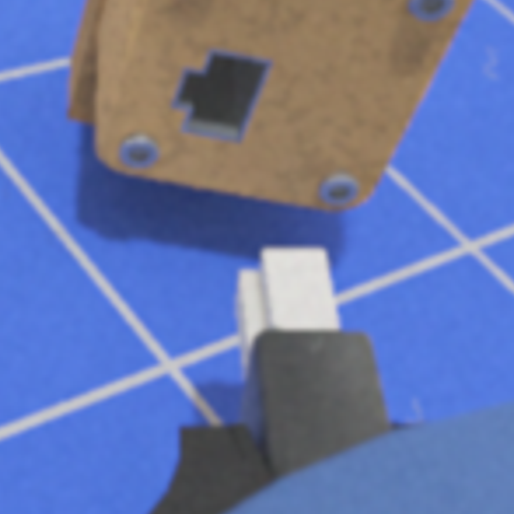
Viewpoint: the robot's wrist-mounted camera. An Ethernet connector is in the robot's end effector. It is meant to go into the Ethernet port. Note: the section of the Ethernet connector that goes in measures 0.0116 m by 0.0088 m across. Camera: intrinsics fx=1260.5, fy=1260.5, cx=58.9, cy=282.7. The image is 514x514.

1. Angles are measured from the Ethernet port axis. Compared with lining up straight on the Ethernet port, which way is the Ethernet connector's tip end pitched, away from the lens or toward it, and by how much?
Away from the lens, 3°
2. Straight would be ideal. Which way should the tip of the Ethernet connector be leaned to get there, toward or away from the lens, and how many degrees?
Toward the lens, 3°
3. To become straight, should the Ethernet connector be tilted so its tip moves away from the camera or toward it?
It should be tilted so its tip moves toward the camera.
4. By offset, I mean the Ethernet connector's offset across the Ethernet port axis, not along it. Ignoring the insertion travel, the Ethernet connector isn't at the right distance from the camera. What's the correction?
Bring it closer to the camera.
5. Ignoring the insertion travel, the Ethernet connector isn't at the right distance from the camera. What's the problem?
It's too far from the camera.
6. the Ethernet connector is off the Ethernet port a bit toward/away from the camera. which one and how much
away, 8.1 mm
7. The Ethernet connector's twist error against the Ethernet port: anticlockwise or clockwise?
The twist error is anticlockwise.
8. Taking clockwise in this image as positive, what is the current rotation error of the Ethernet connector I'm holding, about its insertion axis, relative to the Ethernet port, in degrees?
-11°
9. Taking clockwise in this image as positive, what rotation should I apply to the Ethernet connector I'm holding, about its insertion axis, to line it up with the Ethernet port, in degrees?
+11°
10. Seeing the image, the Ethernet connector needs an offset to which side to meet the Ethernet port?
The left
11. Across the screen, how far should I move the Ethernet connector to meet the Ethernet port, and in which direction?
4.6 mm to the left
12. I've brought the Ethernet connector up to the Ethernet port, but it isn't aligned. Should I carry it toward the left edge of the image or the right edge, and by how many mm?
The left edge, 4.6 mm
